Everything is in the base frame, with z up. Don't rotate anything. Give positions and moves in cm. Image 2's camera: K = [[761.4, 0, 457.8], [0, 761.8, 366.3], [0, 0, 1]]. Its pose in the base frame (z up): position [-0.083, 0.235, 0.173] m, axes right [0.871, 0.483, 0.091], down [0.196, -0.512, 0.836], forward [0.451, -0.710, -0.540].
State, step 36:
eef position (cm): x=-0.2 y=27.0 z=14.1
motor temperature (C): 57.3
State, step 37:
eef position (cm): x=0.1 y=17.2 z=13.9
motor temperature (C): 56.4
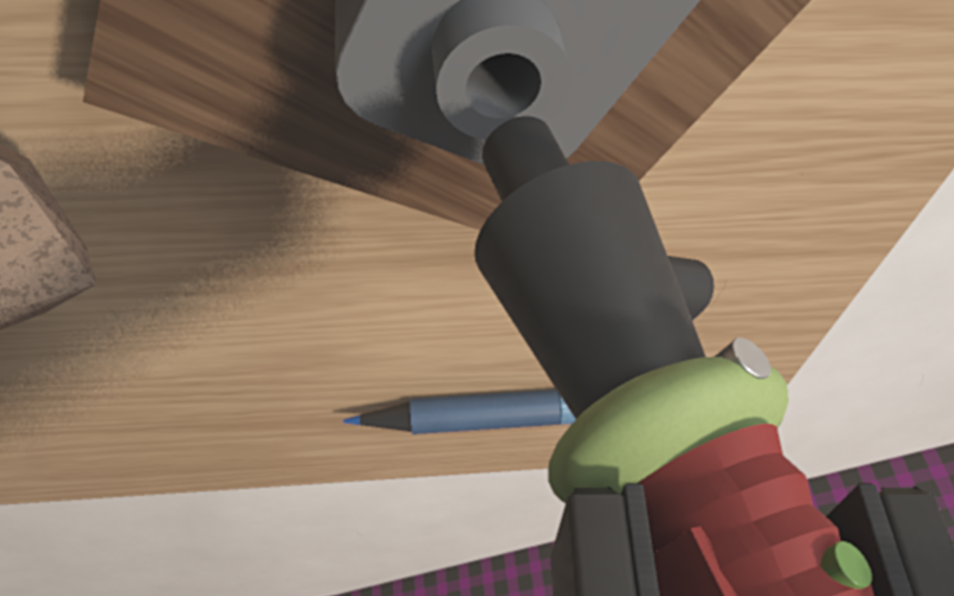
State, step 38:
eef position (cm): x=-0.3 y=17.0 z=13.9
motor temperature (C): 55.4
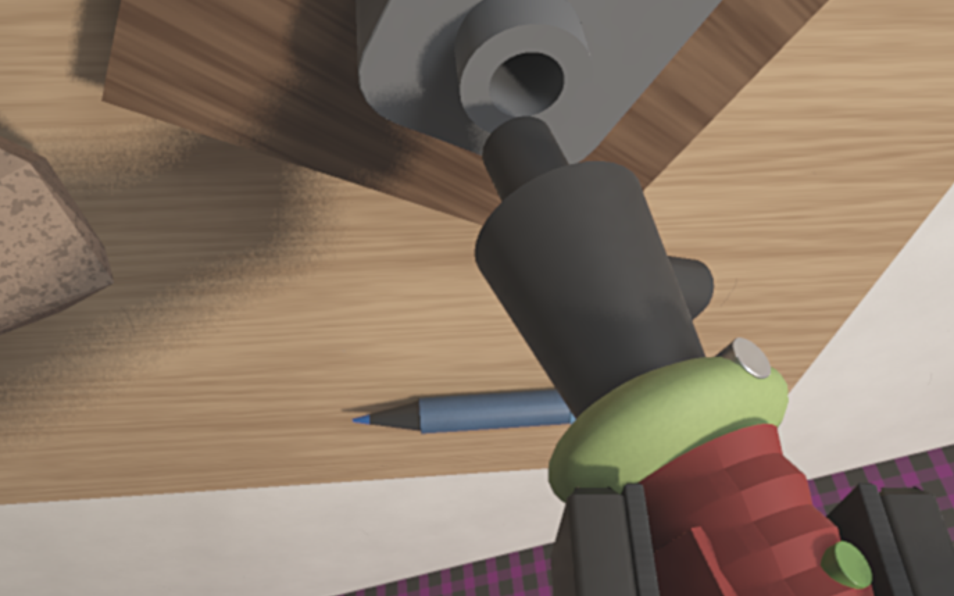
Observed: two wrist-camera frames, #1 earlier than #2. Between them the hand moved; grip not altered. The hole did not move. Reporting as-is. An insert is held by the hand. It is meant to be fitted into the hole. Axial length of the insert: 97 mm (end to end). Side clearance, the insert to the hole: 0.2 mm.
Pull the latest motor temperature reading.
55.4 C
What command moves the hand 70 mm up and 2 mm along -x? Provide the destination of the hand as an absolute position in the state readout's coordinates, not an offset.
x=-0.5 y=17.0 z=20.9
